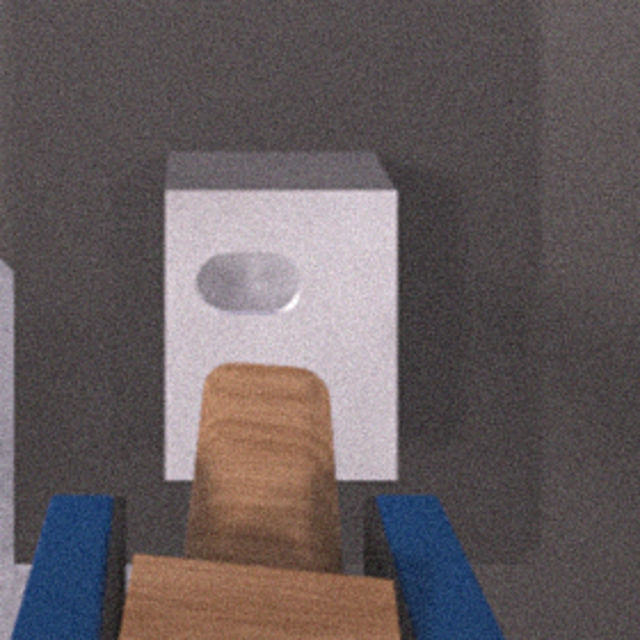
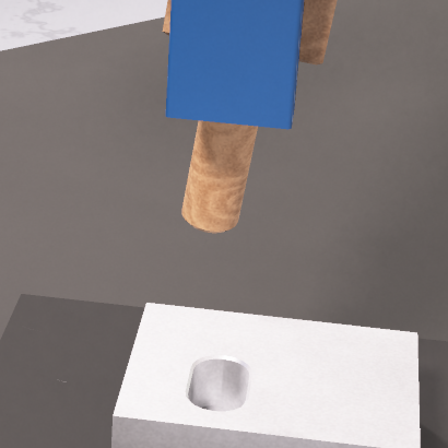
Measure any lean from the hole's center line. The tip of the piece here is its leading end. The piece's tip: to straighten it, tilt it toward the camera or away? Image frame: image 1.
Away, by 5°.

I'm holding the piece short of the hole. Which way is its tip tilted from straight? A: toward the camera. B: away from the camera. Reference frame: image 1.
A

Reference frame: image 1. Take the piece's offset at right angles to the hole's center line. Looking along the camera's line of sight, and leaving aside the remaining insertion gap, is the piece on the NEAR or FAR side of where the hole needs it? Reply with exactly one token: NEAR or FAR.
NEAR

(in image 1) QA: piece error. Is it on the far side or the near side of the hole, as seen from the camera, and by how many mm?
Near side, 4.2 mm

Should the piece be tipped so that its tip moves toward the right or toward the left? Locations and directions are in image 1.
Its tip should move toward the left.
